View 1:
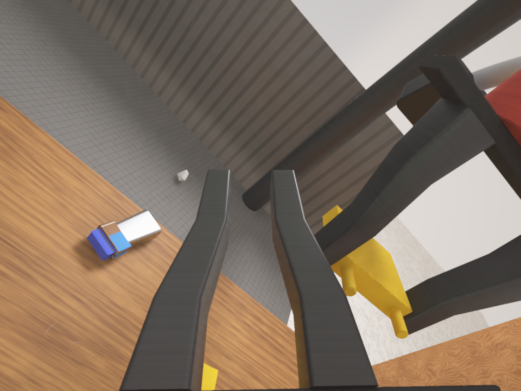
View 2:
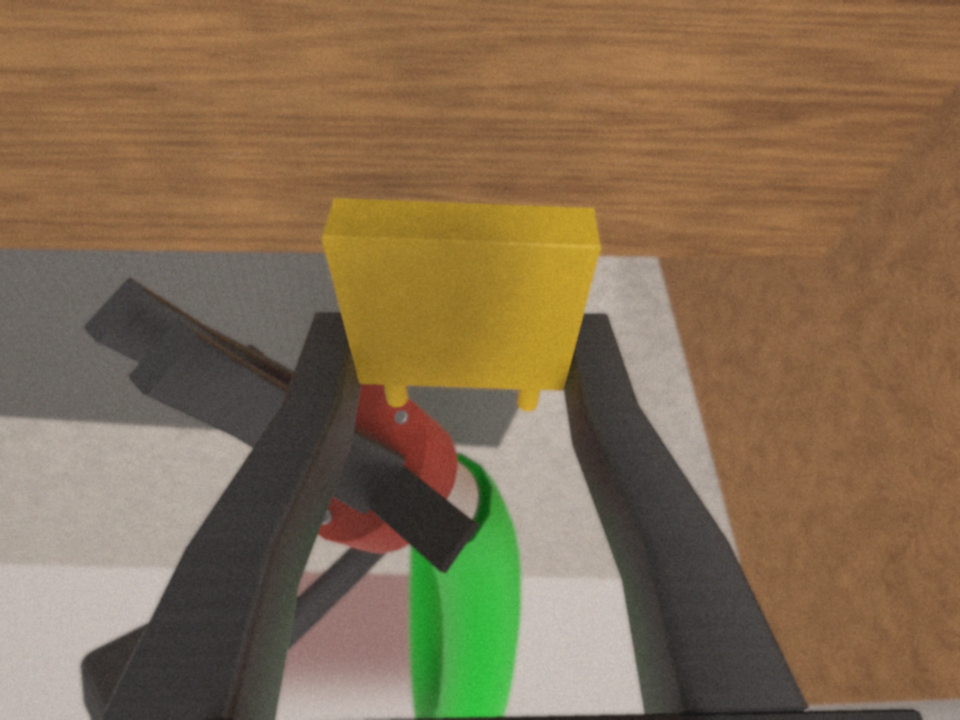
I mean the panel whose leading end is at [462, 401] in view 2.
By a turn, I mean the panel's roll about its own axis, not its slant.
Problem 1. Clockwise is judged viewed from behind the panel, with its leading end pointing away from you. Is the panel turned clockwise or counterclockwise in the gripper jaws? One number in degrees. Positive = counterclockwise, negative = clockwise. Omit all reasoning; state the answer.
-2.5
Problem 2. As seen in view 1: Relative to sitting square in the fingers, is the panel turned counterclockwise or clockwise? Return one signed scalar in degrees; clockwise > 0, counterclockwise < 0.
-2.5
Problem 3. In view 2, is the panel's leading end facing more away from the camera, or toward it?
away
